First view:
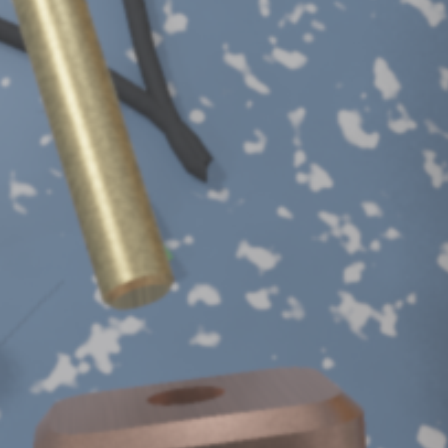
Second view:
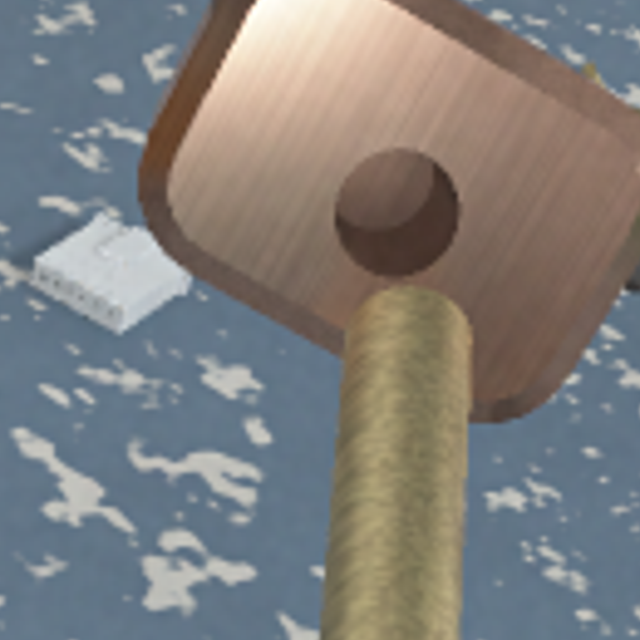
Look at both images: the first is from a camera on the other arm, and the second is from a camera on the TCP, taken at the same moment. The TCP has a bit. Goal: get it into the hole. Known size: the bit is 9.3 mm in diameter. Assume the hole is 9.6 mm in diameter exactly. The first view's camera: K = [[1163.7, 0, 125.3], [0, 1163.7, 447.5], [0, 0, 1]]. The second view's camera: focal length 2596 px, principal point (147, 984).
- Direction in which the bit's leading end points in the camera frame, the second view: [0.10, -0.77, 0.63]
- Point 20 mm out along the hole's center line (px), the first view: (166, 227)

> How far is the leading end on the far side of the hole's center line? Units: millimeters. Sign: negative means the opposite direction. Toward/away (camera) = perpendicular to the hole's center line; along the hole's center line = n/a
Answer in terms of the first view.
5.6

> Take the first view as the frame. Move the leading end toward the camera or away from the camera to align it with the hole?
Toward
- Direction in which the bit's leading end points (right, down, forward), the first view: [0.28, 0.94, -0.20]
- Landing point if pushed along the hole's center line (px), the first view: (152, 390)
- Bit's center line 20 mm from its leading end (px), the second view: (397, 510)
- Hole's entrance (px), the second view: (396, 213)
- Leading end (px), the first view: (140, 297)
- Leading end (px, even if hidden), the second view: (408, 331)
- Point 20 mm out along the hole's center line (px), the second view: (414, 252)

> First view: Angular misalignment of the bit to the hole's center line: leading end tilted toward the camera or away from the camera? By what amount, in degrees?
Toward, 25.5 degrees

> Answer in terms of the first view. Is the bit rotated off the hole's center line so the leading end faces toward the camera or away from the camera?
Toward
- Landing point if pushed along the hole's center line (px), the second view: (398, 305)
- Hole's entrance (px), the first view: (185, 395)

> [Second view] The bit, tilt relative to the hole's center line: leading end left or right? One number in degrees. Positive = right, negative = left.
4.4

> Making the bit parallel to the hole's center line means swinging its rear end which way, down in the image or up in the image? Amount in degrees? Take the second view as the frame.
Up, 26.8 degrees
